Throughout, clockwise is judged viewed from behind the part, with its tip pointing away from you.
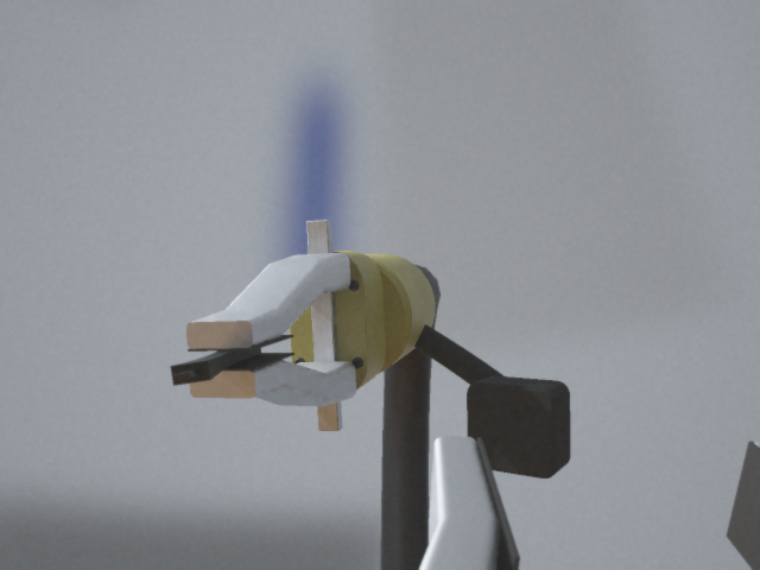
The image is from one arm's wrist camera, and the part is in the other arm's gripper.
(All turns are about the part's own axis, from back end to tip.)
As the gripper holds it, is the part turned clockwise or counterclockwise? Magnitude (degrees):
6° clockwise
